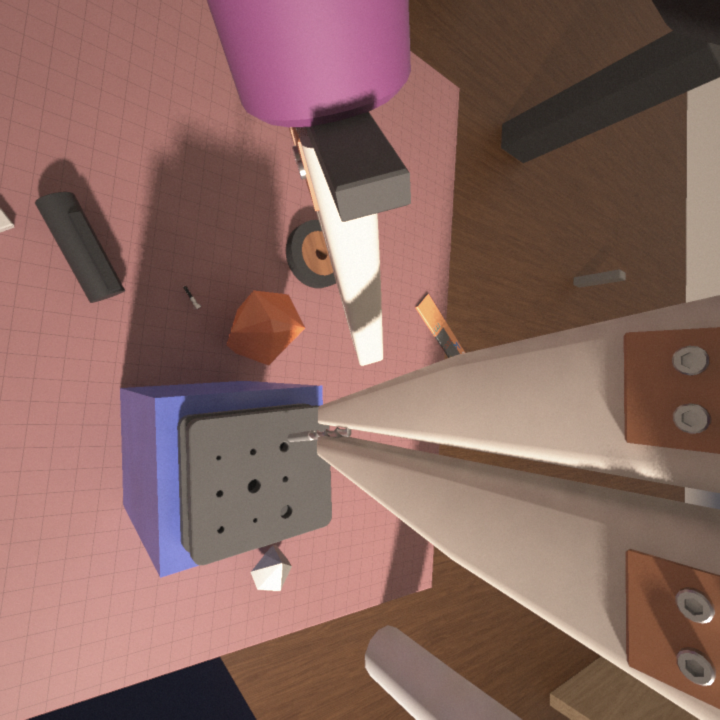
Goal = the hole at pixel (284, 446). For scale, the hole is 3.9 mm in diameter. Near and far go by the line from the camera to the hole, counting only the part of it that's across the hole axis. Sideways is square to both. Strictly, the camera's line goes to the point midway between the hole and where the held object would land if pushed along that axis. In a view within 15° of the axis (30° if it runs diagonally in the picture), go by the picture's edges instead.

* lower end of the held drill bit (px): (291, 437)

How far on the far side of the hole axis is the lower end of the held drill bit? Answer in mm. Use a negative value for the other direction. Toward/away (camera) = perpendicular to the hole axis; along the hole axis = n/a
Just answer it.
-2

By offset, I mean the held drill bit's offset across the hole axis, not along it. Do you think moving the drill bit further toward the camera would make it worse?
Yes

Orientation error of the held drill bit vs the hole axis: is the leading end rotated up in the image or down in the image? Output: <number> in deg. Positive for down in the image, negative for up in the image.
6
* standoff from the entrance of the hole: 7 mm
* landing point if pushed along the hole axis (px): (283, 435)

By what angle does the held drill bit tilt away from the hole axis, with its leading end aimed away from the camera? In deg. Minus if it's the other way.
12
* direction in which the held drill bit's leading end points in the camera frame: [-0.47, 0.21, 0.86]
